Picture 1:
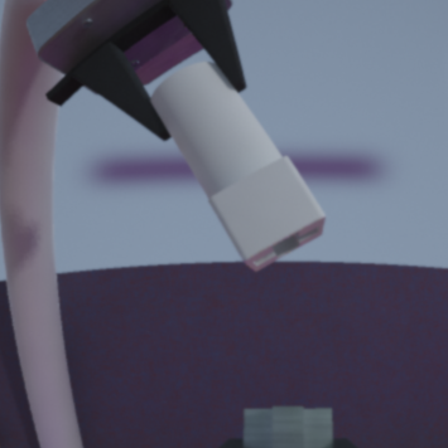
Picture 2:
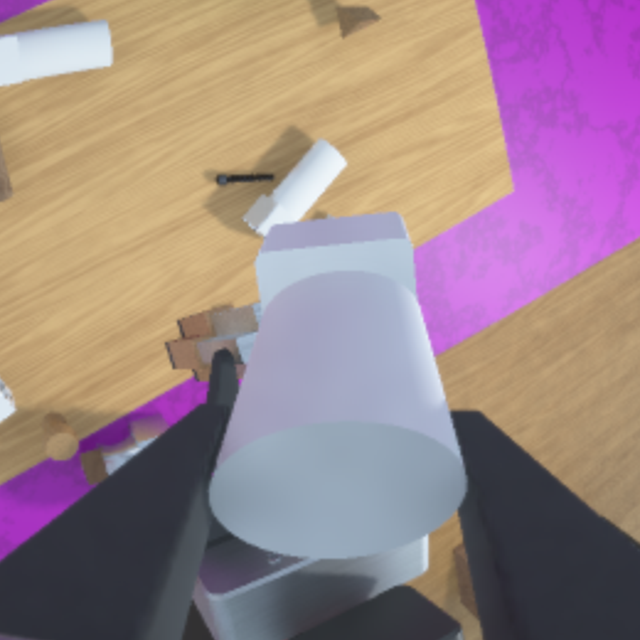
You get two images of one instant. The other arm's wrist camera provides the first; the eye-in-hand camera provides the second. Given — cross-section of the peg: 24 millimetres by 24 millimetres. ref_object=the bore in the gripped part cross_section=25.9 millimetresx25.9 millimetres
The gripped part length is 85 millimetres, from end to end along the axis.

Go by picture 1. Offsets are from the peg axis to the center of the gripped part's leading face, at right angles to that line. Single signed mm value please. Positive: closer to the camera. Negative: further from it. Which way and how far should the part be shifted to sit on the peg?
11.6

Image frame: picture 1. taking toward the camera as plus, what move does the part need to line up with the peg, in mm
+11.6 mm

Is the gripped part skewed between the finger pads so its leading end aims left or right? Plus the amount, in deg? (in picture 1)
0 degrees

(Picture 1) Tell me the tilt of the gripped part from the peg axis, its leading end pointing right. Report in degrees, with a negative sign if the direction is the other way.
+29

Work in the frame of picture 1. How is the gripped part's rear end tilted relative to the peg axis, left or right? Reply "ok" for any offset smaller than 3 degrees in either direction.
Left

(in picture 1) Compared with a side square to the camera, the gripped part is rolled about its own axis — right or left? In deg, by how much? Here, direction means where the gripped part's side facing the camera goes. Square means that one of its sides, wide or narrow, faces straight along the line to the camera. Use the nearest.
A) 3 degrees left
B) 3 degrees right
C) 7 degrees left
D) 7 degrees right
B

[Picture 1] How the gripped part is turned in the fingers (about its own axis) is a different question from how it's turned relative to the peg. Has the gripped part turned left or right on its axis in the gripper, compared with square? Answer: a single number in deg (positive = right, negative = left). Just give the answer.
+7

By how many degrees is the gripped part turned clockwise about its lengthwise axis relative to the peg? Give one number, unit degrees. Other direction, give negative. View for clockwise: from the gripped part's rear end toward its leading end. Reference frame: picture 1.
+8

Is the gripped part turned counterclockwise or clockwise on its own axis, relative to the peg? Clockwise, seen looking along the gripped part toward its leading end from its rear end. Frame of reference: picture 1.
Clockwise

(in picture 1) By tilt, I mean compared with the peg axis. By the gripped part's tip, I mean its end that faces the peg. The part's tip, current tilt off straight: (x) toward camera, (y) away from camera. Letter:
y

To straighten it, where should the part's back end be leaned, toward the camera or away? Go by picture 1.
It should be leaned away from the camera.
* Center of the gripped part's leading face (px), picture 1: (287, 246)
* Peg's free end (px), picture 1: (288, 409)
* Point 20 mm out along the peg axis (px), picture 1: (287, 341)
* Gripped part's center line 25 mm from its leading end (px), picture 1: (253, 190)
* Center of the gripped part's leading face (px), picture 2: (341, 282)
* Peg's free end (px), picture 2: (275, 338)
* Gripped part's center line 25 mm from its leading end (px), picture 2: (340, 320)
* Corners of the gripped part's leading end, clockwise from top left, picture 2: (266, 224), (402, 210), (412, 337), (284, 349)
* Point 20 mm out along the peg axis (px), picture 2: (298, 336)
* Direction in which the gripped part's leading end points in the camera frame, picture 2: [0.03, -0.28, 0.96]
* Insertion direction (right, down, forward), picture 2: [-0.38, 0.12, 0.92]
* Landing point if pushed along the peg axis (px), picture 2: (264, 302)
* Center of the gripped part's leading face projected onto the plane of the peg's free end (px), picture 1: (287, 412)
